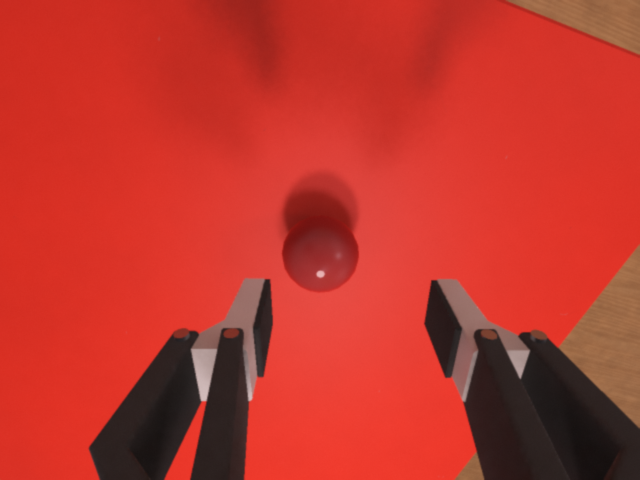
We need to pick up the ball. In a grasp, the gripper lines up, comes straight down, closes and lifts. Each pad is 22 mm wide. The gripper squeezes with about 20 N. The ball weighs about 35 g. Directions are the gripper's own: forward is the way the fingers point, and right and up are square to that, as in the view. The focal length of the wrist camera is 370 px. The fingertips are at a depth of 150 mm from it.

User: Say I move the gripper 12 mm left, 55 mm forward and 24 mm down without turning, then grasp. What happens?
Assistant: The fingers miss it, and close on air.
